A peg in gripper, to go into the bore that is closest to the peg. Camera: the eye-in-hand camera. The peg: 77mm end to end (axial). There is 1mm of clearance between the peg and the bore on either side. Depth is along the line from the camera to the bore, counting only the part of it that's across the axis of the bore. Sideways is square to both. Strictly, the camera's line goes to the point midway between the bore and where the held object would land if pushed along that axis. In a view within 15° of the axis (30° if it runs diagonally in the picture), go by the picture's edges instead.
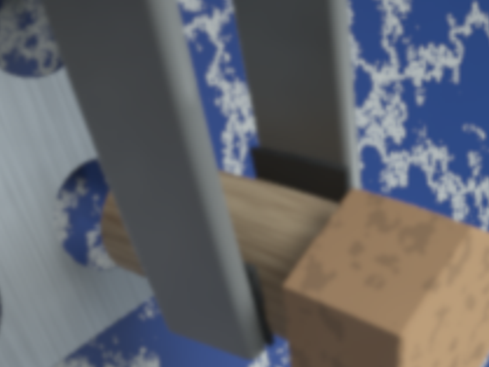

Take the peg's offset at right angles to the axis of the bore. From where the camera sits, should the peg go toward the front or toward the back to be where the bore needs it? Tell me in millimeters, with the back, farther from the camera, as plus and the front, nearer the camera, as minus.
+2 mm
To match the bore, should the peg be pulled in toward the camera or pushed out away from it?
Pushed out
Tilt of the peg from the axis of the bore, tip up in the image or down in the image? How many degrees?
up, 17 degrees
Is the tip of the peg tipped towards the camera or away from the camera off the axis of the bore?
towards
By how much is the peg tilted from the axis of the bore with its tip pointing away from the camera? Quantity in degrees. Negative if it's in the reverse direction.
-6
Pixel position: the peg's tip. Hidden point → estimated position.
x=145, y=212
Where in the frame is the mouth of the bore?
x=106, y=213
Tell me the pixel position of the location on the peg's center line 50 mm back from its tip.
x=327, y=278
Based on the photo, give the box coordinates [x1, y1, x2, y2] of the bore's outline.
[53, 156, 154, 270]
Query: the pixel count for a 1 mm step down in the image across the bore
4.1
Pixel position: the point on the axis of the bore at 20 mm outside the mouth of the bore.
x=151, y=205
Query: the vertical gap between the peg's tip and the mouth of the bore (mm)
20 mm
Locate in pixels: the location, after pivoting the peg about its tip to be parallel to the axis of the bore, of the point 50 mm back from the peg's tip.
x=313, y=196
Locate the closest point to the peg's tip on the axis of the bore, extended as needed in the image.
x=151, y=205
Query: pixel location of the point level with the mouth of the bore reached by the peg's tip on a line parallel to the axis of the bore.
x=100, y=219
